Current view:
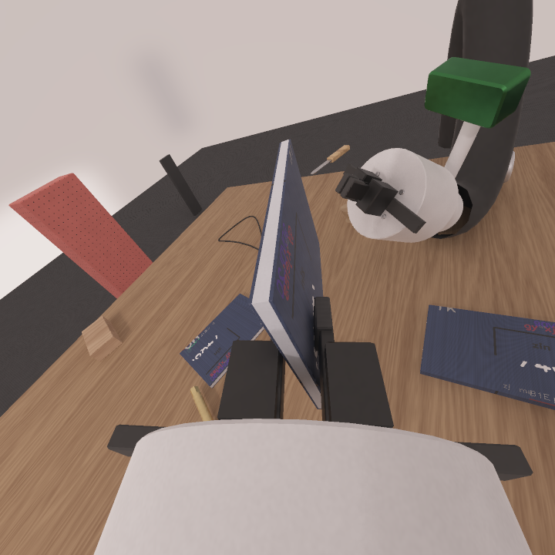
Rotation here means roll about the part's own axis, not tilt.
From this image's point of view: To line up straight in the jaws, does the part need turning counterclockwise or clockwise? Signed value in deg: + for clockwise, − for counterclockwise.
+15
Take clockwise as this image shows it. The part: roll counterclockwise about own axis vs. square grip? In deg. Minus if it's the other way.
+15
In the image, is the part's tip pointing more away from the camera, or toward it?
away
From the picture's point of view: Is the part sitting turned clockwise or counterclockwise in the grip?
counterclockwise
